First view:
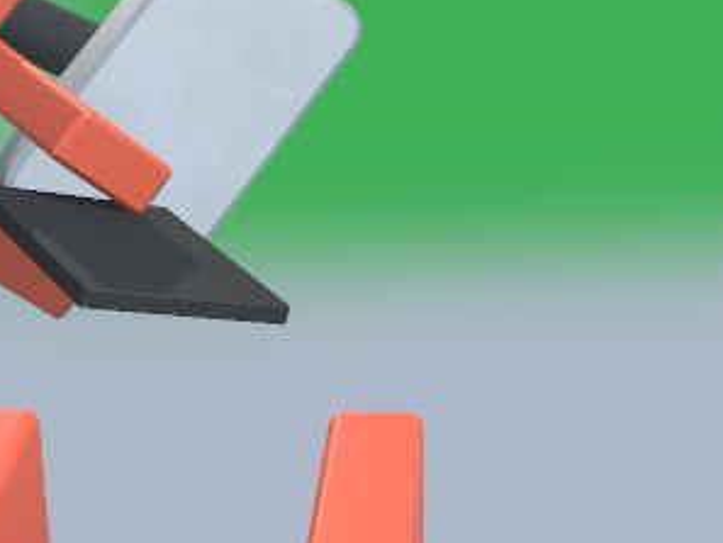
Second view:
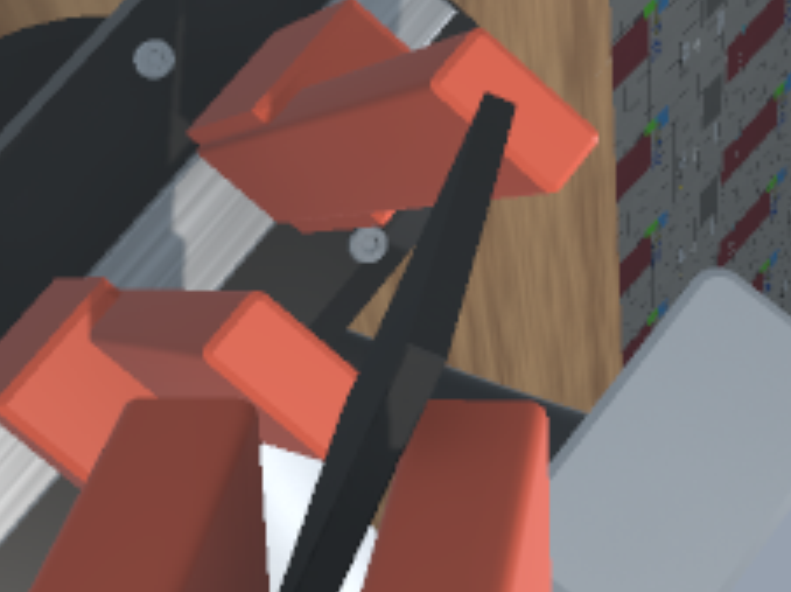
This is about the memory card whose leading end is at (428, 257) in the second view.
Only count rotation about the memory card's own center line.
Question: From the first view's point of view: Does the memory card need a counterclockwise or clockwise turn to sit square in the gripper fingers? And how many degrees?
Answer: Clockwise, 23.9 degrees
